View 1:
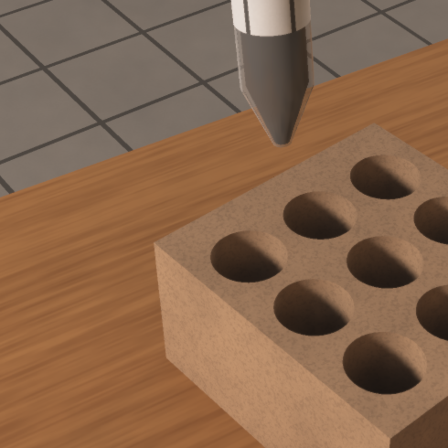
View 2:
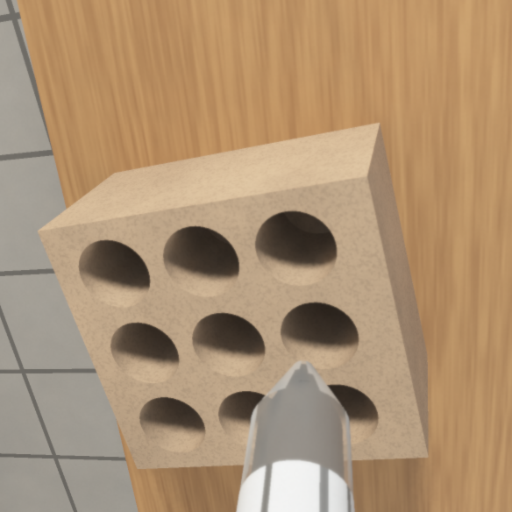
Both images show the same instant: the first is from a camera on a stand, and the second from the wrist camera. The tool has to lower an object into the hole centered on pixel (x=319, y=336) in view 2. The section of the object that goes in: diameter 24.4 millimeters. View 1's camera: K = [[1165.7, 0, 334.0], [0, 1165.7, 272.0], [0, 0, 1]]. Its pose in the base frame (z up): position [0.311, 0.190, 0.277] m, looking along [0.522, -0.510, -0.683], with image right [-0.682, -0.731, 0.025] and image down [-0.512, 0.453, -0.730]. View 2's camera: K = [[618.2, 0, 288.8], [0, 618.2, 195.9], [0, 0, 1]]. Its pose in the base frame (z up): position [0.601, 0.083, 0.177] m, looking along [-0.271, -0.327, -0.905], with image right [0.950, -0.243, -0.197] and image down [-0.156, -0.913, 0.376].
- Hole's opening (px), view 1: (320, 214)
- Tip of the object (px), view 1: (282, 142)
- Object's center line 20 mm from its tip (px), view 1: (277, 89)
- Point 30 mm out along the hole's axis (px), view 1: (321, 148)
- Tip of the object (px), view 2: (303, 369)
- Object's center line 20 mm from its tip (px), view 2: (300, 421)
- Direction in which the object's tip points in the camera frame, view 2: [0.05, -0.38, 0.92]
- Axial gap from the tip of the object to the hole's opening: 36.8 mm
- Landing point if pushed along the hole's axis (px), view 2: (322, 299)
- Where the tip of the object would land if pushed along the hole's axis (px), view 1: (282, 225)
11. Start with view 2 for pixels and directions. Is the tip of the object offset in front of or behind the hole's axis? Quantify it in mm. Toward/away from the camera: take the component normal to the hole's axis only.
14.6 mm in front
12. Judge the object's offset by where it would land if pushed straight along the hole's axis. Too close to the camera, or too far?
Too close.
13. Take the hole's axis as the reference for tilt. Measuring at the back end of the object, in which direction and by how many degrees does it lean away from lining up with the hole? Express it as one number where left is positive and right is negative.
-8°
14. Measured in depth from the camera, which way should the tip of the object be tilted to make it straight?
Toward the camera
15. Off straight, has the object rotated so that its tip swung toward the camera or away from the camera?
Away from the camera
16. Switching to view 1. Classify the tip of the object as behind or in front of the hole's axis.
In front
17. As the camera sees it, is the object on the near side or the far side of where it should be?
the near side
